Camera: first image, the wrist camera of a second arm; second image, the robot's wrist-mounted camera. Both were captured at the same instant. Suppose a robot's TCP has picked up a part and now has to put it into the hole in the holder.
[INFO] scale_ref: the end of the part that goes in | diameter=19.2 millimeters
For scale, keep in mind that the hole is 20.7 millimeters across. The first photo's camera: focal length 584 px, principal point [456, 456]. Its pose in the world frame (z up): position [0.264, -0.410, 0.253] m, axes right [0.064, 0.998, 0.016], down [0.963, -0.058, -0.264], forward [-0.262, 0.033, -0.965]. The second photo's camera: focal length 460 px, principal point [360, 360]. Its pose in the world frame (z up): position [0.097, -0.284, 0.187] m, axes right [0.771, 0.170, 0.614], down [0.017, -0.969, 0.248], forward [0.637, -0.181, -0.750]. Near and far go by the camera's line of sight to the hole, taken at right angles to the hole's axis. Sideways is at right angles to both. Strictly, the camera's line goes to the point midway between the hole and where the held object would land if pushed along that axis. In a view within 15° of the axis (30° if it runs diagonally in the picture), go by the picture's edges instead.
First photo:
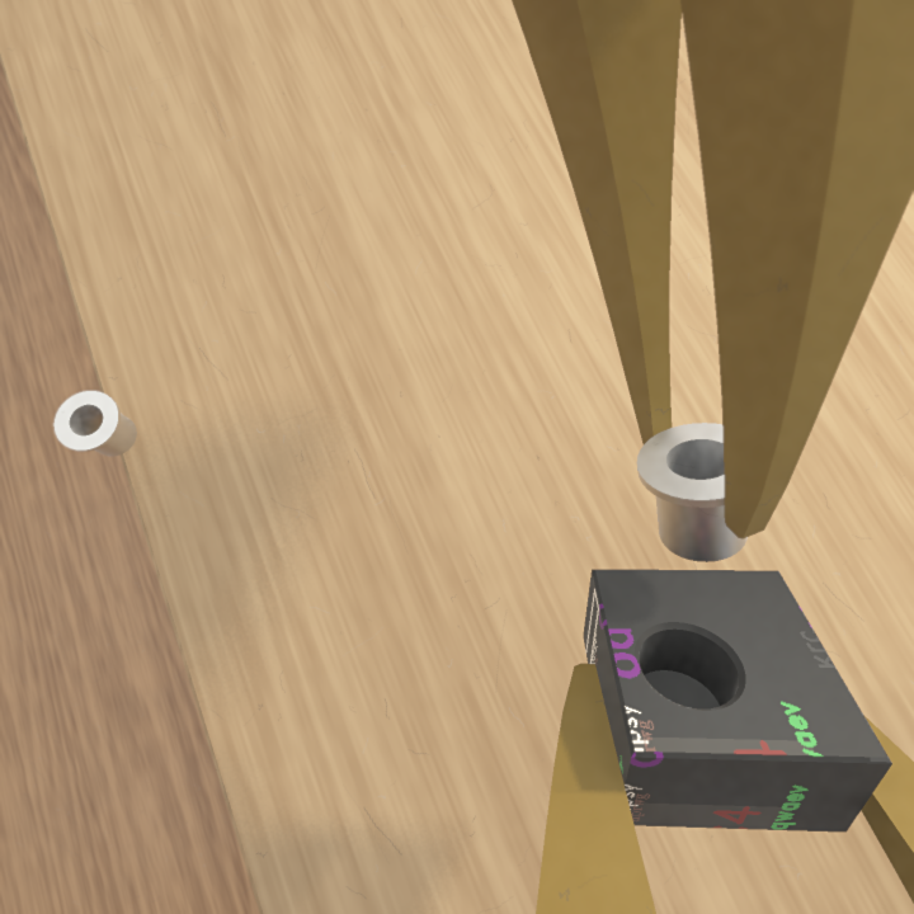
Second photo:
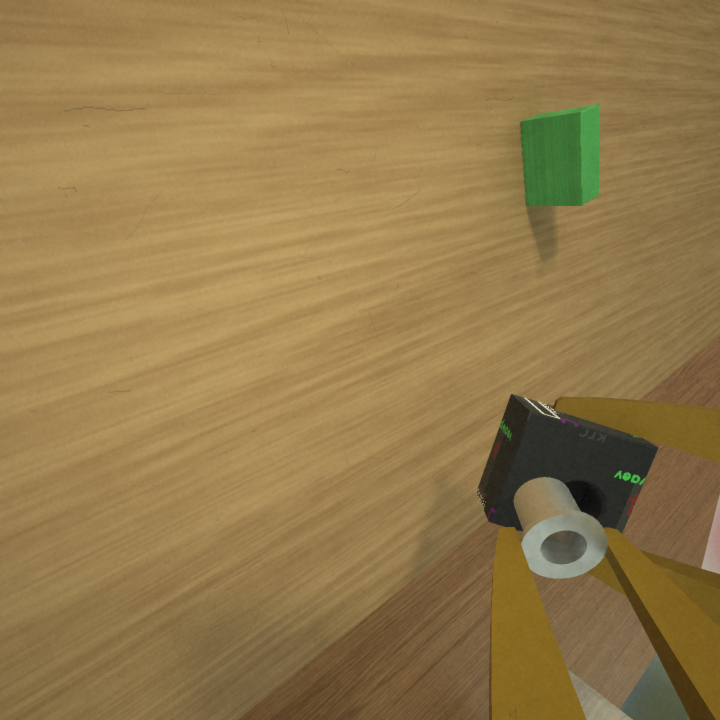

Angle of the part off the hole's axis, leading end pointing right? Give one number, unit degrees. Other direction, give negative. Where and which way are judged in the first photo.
10

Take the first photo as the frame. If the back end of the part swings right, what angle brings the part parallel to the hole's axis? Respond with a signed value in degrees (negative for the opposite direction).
10

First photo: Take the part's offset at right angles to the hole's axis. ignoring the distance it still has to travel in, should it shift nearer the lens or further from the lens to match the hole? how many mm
nearer the lens, 23 mm

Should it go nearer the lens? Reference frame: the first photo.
Yes

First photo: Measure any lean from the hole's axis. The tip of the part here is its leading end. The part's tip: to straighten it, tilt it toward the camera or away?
Toward, by 9°.

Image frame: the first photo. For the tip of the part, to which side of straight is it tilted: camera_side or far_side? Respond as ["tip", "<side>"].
["tip", "far_side"]

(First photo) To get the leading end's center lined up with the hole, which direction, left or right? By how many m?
Right, 0.004 m

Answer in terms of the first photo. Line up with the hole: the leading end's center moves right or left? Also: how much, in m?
Right, 0.004 m
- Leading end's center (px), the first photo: [702, 530]
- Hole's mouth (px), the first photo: [688, 663]
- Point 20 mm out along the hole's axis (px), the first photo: [707, 598]
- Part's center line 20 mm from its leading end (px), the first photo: [700, 464]
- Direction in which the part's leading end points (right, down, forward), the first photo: [0.26, 0.78, 0.57]
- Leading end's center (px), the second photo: [541, 499]
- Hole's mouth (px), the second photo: [576, 506]
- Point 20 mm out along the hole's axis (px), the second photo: [599, 535]
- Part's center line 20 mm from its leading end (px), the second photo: [561, 543]
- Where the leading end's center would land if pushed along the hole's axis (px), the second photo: [525, 476]
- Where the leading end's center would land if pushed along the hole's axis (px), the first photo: [687, 588]

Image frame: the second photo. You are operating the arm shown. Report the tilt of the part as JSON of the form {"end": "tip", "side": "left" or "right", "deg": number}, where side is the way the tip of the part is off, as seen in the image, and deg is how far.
{"end": "tip", "side": "right", "deg": 8}

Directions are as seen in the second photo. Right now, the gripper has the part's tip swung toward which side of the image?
Right

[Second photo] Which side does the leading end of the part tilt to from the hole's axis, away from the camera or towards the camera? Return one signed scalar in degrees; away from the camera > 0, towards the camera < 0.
-11
